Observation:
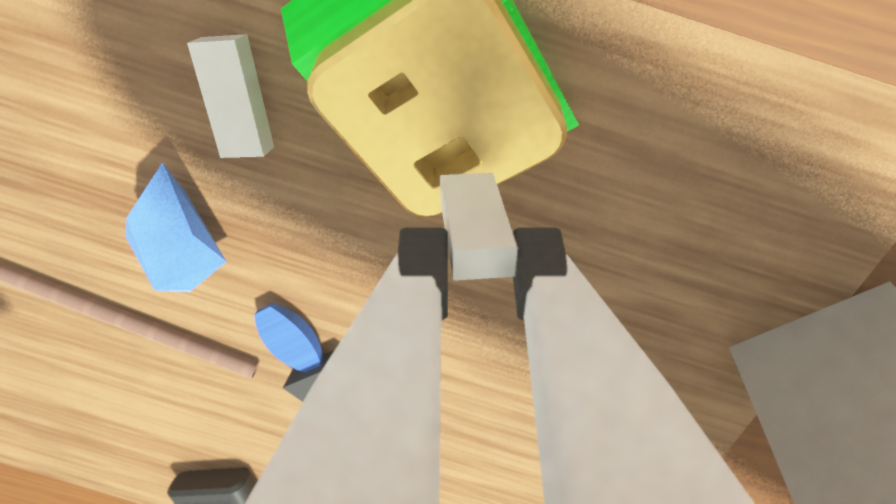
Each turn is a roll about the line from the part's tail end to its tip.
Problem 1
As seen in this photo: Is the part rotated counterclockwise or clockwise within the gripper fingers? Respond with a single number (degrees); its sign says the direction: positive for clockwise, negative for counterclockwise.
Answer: 0
